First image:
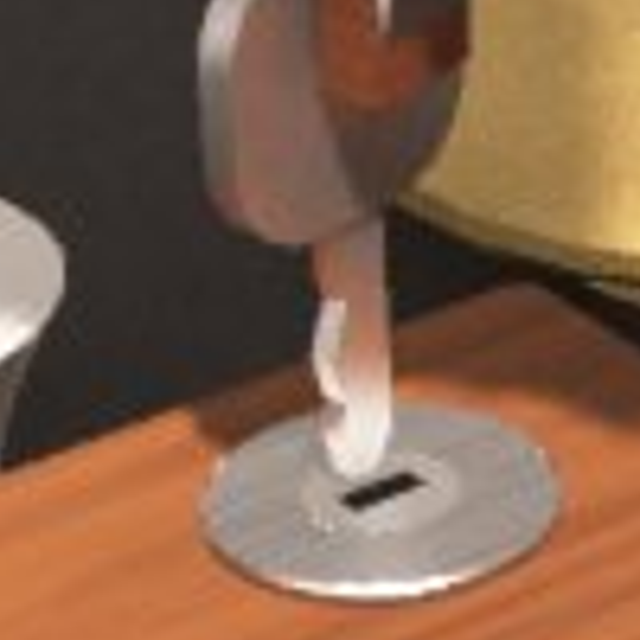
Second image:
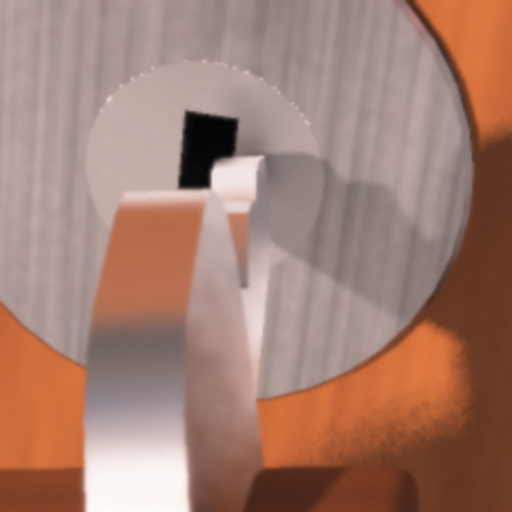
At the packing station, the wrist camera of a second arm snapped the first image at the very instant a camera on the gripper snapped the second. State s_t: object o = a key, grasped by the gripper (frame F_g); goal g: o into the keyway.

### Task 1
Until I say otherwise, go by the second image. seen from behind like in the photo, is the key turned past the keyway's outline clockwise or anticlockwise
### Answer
anticlockwise
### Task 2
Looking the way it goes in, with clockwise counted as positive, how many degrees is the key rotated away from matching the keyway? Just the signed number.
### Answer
-12.5
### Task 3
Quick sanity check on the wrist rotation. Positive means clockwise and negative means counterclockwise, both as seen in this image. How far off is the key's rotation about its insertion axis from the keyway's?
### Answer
-12.5°
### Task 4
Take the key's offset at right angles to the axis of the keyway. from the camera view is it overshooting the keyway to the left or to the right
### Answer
to the right
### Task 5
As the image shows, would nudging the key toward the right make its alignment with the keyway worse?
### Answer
Yes
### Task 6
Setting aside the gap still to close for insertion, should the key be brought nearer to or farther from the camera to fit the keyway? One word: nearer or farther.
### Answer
farther
